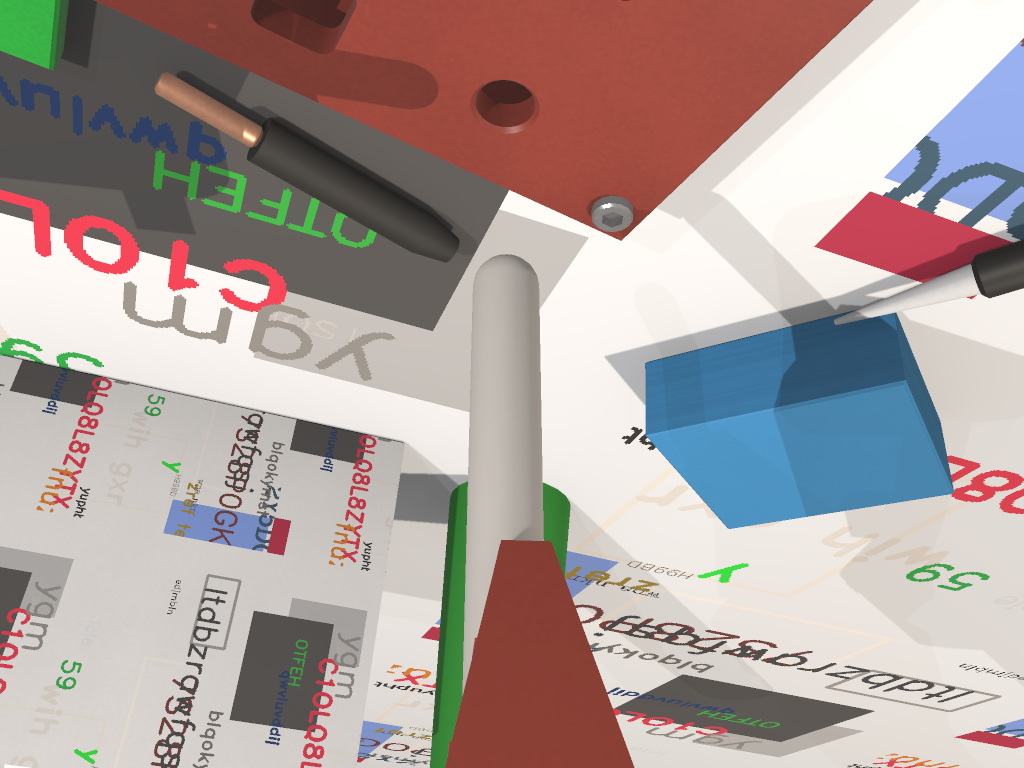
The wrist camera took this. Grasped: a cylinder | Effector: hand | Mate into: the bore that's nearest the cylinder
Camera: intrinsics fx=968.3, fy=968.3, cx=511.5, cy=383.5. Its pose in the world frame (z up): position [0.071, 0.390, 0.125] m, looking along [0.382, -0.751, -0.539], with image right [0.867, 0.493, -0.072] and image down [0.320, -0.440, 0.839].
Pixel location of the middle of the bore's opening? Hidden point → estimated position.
(504, 107)

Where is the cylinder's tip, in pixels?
(506, 261)

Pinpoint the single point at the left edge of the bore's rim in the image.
(475, 104)

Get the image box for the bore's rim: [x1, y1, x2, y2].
[475, 83, 534, 130]

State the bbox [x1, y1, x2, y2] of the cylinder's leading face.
[491, 252, 521, 270]

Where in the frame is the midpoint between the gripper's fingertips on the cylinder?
(519, 570)

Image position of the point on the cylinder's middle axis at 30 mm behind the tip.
(505, 480)

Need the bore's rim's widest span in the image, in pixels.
60 px

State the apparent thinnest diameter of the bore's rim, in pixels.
47 px

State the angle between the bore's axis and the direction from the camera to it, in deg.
41.6 deg

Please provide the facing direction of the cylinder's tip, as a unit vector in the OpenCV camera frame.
[0.00, -0.86, 0.51]

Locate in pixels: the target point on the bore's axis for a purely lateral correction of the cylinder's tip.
(487, 260)

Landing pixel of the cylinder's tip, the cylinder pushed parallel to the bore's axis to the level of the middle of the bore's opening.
(521, 108)

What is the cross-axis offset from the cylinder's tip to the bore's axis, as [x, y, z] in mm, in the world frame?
[-2.0, -1.1, 0.0]

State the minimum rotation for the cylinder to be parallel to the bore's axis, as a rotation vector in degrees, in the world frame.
[1, -4, 0]

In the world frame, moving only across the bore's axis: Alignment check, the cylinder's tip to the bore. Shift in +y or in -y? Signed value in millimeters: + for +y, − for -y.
-1

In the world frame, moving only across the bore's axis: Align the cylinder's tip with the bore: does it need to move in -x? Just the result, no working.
yes

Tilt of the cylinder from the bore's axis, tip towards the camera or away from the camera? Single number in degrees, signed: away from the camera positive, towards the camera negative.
-1.4

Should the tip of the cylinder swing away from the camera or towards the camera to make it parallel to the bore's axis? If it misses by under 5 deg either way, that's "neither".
neither
